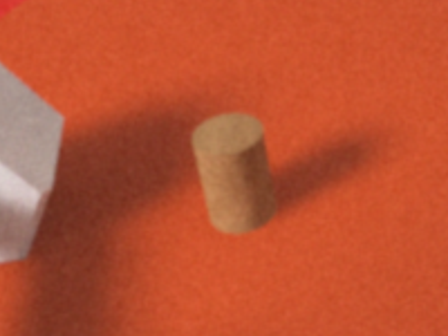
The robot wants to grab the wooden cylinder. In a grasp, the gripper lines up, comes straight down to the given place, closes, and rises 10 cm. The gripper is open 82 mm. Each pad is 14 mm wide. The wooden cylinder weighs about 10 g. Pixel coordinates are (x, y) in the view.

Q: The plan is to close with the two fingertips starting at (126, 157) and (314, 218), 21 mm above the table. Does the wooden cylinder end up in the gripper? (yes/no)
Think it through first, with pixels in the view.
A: Way in: clear.
The fingers overlap it by 15 mm from their tips.
Width at the pads: 22 mm
Once gripped, the pads press on it about 15° from head-on.
Weight: about 10 g
Center of mass: (235, 173), 9 mm horizontally from the middle of where it's gripped
The pads can hold that.
Answer: yes
